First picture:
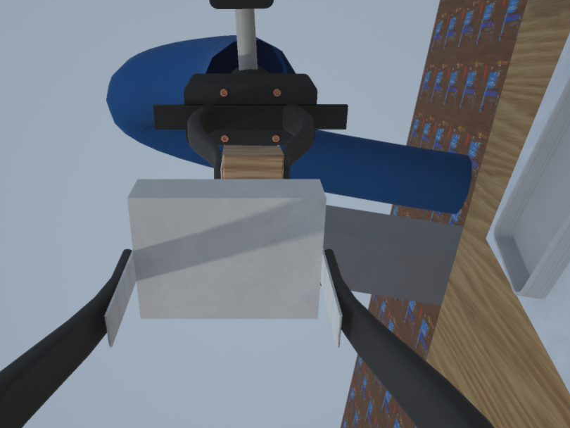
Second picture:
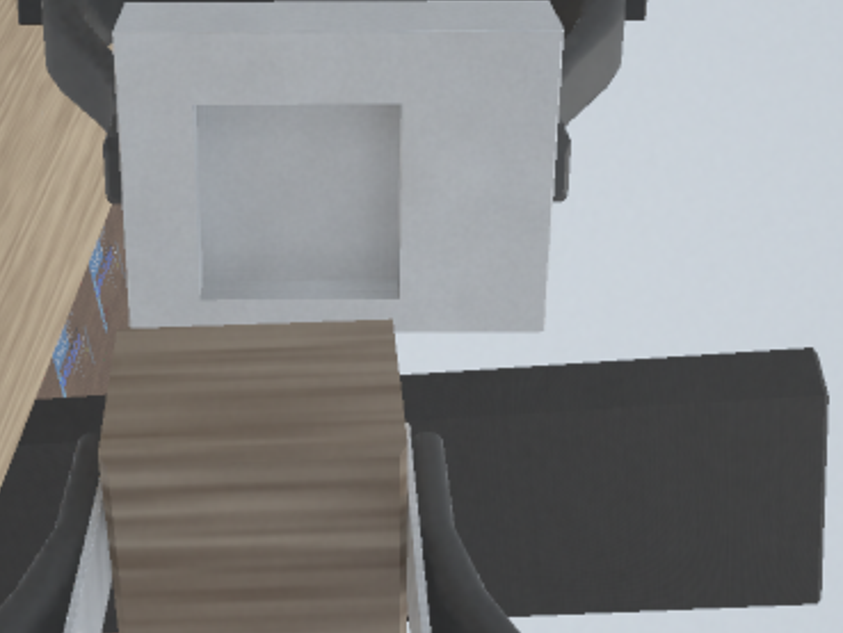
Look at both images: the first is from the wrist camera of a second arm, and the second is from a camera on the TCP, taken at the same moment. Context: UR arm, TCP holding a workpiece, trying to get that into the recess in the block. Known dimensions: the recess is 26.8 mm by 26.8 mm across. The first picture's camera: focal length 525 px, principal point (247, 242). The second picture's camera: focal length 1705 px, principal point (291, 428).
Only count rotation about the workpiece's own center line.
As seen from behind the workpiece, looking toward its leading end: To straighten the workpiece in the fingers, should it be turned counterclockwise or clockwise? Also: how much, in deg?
1° clockwise
